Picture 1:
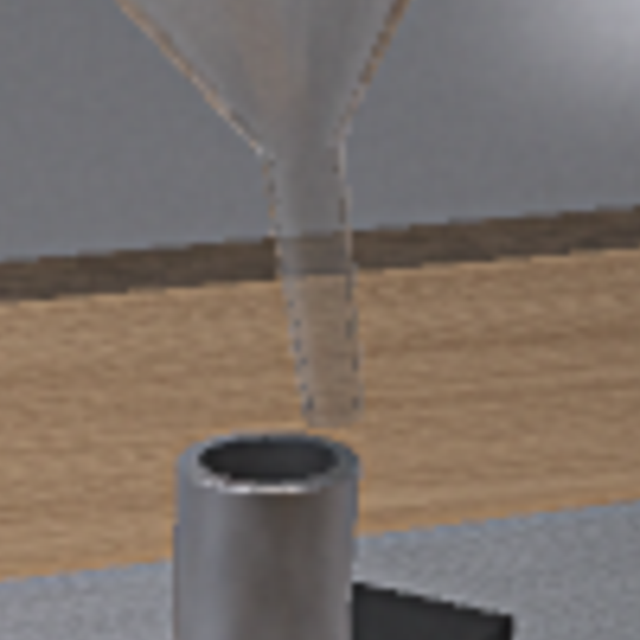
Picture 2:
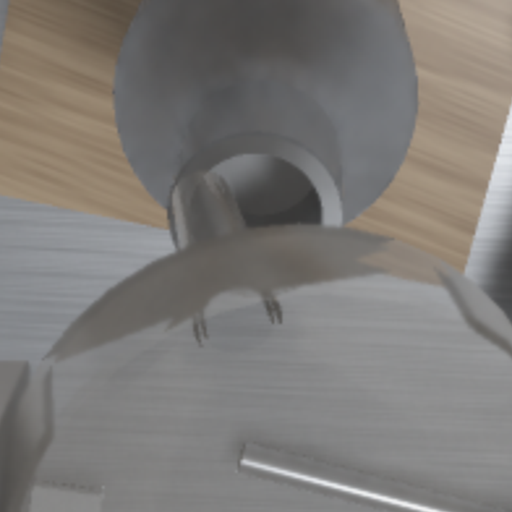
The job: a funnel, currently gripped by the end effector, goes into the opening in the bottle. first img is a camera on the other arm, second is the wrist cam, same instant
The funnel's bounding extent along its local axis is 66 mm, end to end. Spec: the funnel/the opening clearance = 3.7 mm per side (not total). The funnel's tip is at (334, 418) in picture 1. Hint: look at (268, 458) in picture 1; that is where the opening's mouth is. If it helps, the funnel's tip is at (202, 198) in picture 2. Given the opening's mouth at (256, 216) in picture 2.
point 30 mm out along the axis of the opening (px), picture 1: (281, 190)
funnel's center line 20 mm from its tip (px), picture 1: (313, 242)
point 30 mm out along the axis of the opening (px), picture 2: (247, 326)
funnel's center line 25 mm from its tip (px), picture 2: (230, 296)
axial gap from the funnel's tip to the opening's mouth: 5 mm
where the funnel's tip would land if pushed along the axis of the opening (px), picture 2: (205, 183)
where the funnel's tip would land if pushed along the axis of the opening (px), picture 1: (331, 463)
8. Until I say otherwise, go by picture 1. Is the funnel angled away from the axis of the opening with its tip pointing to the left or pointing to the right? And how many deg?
10° right
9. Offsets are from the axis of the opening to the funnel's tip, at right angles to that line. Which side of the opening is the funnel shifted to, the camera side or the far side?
The camera side, 1 mm.
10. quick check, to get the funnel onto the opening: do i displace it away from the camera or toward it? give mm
away from the camera, 1 mm
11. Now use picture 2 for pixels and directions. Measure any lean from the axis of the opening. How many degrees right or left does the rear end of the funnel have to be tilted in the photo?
10° left.
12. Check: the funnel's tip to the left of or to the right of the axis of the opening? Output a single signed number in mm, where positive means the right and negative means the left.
-7
